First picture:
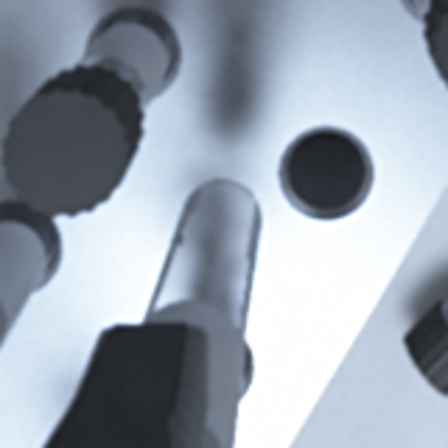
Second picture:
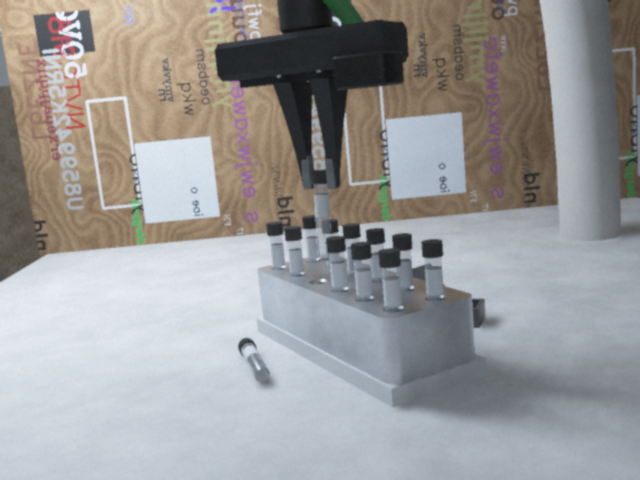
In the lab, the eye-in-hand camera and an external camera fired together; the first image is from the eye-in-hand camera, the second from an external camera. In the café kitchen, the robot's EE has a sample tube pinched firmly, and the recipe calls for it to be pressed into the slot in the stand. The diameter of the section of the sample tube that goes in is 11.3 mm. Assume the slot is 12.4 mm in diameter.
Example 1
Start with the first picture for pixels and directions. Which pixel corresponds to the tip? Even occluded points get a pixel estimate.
(222, 218)
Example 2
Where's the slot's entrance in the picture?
(326, 173)
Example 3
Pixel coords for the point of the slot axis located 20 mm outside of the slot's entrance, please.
(329, 235)
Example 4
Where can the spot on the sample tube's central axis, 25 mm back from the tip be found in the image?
(199, 308)
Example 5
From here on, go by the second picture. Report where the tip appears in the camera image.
(324, 259)
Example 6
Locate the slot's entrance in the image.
(317, 281)
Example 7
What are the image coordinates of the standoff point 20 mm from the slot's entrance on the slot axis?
(315, 256)
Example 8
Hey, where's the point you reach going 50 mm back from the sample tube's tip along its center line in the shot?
(321, 197)
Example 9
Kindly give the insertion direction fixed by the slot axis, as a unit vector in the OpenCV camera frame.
[0.09, 0.98, 0.19]
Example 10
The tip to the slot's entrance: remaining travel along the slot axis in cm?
1.45 cm
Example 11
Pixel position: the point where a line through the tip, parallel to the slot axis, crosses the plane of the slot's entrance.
(326, 277)
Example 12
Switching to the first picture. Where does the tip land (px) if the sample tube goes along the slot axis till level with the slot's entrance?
(231, 175)
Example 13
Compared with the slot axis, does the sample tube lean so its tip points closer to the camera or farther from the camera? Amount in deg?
Farther, 3°
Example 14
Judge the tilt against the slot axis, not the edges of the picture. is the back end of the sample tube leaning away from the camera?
no
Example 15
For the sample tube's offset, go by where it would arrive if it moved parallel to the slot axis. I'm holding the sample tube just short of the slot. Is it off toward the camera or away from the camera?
It's off away from the camera.
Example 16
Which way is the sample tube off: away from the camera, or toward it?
away
